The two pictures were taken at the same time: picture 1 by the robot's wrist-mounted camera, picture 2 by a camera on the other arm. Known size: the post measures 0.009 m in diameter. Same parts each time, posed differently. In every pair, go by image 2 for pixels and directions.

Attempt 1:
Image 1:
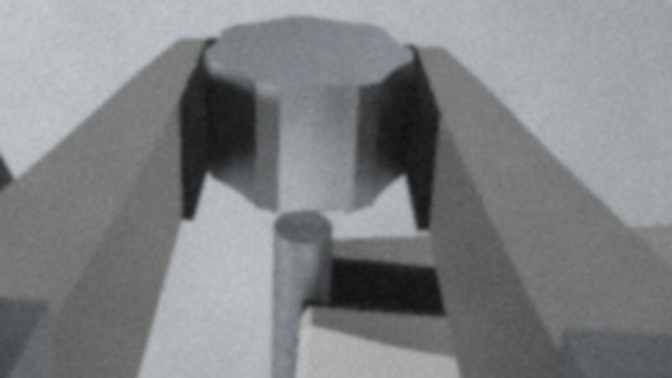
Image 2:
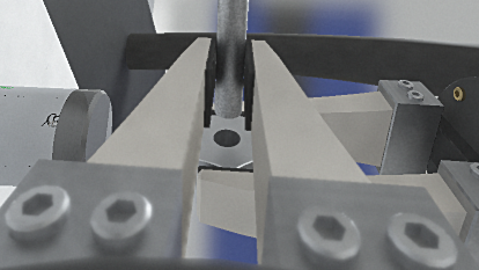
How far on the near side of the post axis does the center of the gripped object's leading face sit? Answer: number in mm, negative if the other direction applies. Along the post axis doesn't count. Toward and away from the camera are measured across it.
0.0
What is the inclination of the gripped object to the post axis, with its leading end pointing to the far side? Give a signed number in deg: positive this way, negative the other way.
0
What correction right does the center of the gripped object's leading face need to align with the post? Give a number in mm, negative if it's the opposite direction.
0.0
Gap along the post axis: 10.8 mm

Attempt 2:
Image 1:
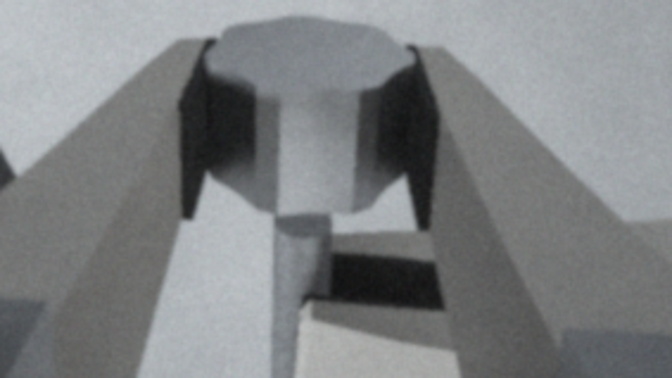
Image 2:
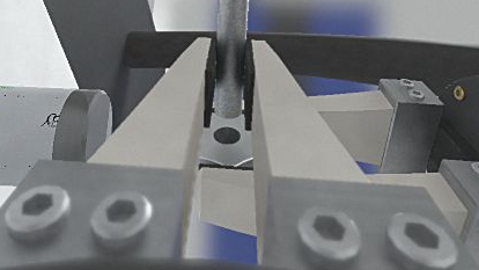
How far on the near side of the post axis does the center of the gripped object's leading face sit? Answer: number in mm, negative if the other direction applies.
0.0
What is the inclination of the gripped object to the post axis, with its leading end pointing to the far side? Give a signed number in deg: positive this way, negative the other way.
0
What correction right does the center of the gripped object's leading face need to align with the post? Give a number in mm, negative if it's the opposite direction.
0.0
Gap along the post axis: 9.8 mm
